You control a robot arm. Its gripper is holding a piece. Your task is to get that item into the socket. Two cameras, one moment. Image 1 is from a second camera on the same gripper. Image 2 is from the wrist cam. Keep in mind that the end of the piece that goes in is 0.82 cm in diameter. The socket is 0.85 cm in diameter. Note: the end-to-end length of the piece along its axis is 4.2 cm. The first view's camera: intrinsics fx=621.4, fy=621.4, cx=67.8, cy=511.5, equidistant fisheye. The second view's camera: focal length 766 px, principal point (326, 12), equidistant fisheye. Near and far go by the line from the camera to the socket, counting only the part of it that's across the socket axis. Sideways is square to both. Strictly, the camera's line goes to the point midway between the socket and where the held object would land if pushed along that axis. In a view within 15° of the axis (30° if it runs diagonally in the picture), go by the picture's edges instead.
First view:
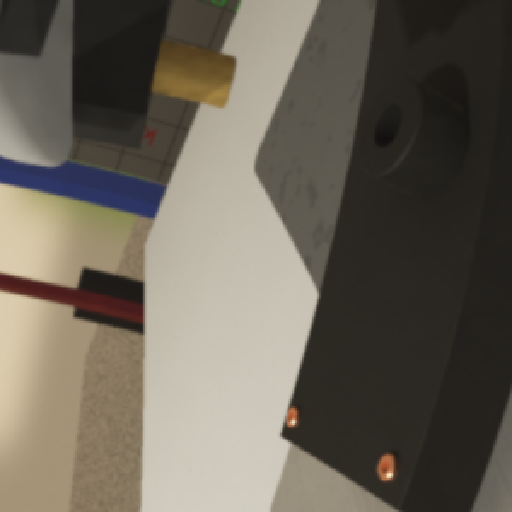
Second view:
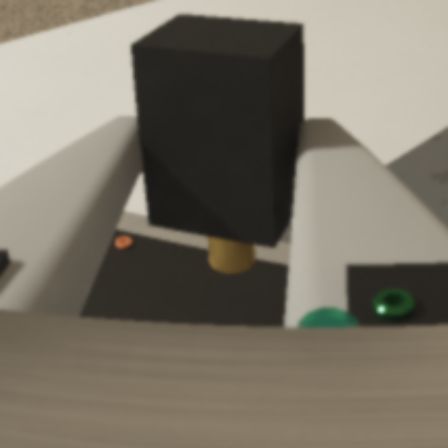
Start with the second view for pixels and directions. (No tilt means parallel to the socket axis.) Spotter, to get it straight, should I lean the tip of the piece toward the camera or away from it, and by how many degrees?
Away from the camera, 8°

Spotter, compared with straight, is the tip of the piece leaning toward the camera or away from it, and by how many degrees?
Toward the camera, 8°

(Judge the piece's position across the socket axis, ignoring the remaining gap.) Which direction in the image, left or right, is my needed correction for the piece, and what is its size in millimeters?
Right, 10.2 mm

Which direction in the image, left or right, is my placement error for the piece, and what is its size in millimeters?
Left, 10.2 mm

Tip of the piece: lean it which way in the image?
Right

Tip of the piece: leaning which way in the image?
Left

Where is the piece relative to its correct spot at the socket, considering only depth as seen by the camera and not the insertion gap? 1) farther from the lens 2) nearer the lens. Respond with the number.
2
